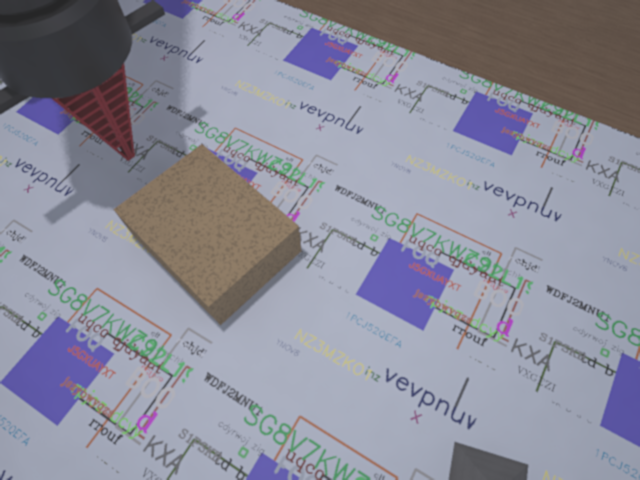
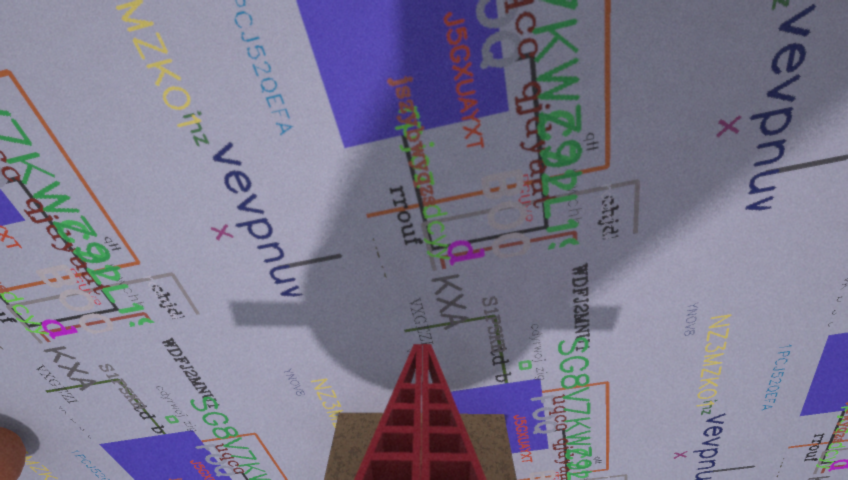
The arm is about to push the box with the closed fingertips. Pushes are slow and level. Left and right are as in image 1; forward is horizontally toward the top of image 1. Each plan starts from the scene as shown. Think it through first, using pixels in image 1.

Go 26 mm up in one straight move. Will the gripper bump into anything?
Path of the gripper's tip: (128, 156) to (115, 132)
Height above the table: 12 mm to 38 mm
Nothing is in the way.
Answer: No

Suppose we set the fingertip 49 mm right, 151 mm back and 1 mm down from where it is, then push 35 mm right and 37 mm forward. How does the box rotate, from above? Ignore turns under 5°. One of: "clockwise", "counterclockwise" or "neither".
Center of mass: (210, 231)
Path: (164, 359) to (228, 301)
Looking along the push, its line passes 43 mm right of the center of mass.
Pushing on the right turns it counterclockwise.
Answer: counterclockwise

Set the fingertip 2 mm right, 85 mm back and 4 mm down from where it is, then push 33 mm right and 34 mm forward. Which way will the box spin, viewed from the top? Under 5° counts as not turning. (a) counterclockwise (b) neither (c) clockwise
Center of mass: (210, 231)
Path: (110, 262) to (167, 217)
Looking along the push, its line passes 36 mm left of the center of mass.
Pushing on the left turns it clockwise.
Answer: c

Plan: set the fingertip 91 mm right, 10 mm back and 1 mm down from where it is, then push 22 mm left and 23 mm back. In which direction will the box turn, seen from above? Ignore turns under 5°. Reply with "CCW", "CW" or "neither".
Center of mass: (210, 231)
Path: (250, 167) to (217, 194)
Looking along the push, its line passes 24 mm right of the center of mass.
Pushing on the right turns it counterclockwise.
Answer: CCW

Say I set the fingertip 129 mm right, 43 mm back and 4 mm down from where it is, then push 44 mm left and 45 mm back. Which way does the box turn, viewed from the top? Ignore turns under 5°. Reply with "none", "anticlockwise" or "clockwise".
Center of mass: (210, 231)
Path: (301, 206) to (234, 265)
Looking along the push, its line passes 26 mm left of the center of mass.
Pushing on the left turns it clockwise.
Answer: clockwise
